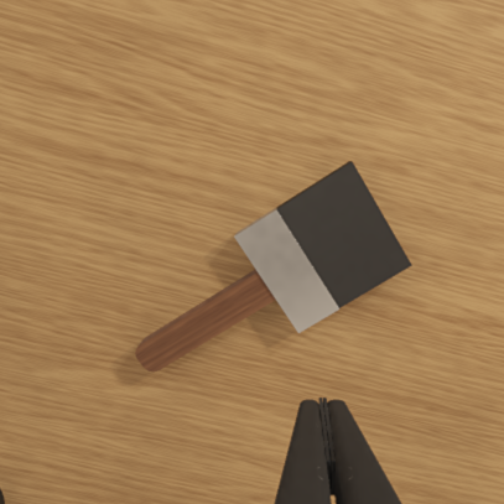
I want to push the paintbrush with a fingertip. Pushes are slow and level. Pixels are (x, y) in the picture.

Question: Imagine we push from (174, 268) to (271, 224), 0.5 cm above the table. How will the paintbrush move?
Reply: It slides, and turns clockwise by about 20° (seen from above).
